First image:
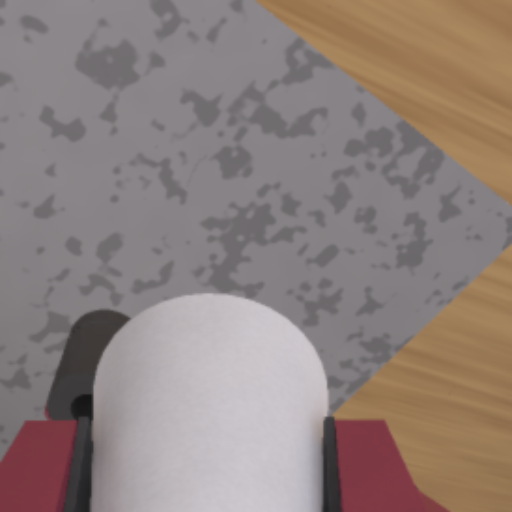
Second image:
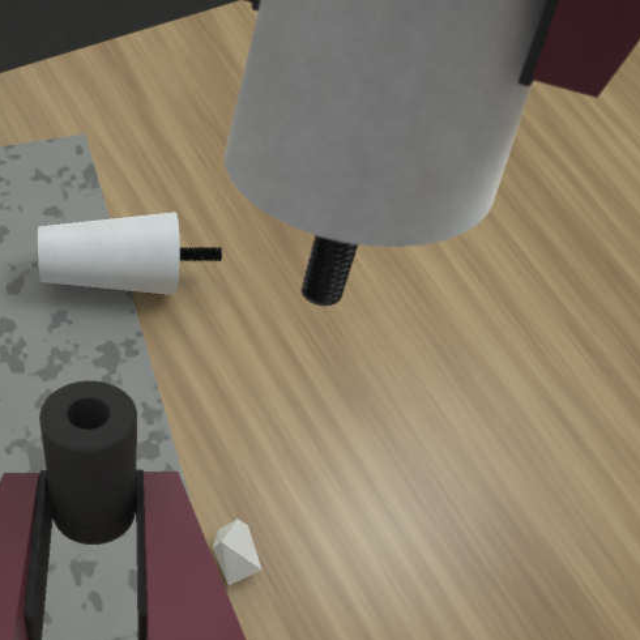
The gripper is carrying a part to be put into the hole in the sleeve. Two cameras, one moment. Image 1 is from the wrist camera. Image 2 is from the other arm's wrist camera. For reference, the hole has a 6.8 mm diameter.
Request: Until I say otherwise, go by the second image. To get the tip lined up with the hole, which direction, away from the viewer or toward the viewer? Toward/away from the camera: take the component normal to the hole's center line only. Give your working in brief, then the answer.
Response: The second image: tip at [321, 293], hole at [88, 413]
The first image: tip at [214, 338], hole at [89, 410]
Let g be the gap along the axis, d the offset away from the second image's camera, and s the offset to the right in the second image
s ≈ 32.6 mm
In the second image it looks 15.1 mm out along the axis: 0.68 g + 0.71 d - 0.15 s = 15.1
In the first image it looks -15.5 mm out along the axis: 0.53 g - 0.58 d - 0.61 s = -15.5
Solving: g = 19.1 mm, d = 9.9 mm
Final answer: Toward
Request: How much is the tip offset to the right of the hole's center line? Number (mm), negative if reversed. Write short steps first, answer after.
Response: Tip at [321, 293], hole at [88, 413]
Gap along the axis ≈ 19.1 mm
Pushed straight in, it lands at [296, 389]
Its miss has a component of 204.7 px to the right
Scale that way ≈ 6.28 px/mm
Offset = 204.7 / 6.28 = 32.6 mm
Final answer: 32.6
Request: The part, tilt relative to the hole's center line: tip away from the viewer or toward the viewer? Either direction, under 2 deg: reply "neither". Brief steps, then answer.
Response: Tip at [321, 293]
30 mm back along its center line: [384, 73]
If it were straight, that would be at [377, 72]
The difference has a component of 0.5 px toward the viewer
At about 4.05 px/mm, that's 0.5 / 4.05 = 0.1 mm
Its back end leans asin(0.1 / 30) = 0° that way
Final answer: neither
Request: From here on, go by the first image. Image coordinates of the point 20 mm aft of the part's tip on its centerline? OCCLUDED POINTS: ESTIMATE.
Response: [211, 404]
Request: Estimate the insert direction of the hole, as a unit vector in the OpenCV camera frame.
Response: [-0.05, -0.53, 0.85]
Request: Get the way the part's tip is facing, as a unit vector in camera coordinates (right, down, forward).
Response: [-0.07, -0.52, 0.85]
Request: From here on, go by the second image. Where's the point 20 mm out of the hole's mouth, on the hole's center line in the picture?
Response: [82, 312]
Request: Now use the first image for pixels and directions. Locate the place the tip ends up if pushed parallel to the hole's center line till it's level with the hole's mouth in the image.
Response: [218, 287]
